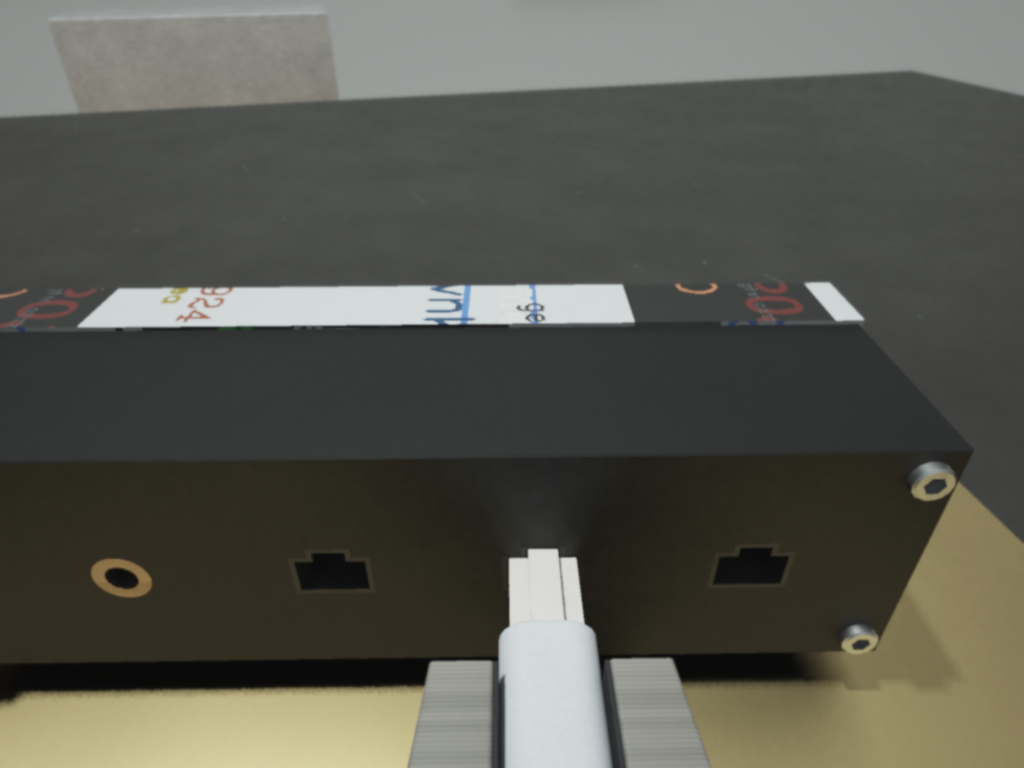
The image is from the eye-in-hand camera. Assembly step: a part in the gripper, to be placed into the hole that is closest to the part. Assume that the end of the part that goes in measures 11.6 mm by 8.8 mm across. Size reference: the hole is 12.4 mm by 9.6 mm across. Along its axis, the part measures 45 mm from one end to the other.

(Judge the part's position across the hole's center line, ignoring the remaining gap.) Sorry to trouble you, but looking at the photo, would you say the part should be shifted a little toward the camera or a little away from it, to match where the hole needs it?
away

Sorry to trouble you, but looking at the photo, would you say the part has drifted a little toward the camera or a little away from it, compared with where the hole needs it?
toward

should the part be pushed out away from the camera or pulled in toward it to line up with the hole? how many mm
pushed out away from the camera, 1.0 mm
